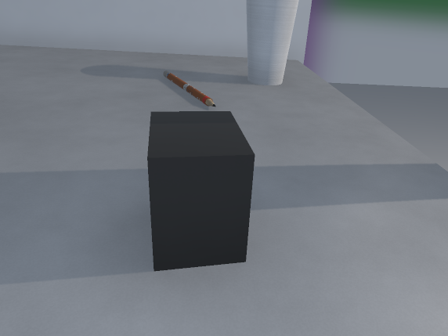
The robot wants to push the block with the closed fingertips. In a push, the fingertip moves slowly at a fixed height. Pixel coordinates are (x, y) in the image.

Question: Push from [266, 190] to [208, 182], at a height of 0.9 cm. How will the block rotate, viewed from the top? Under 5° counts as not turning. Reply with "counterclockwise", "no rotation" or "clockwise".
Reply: counterclockwise
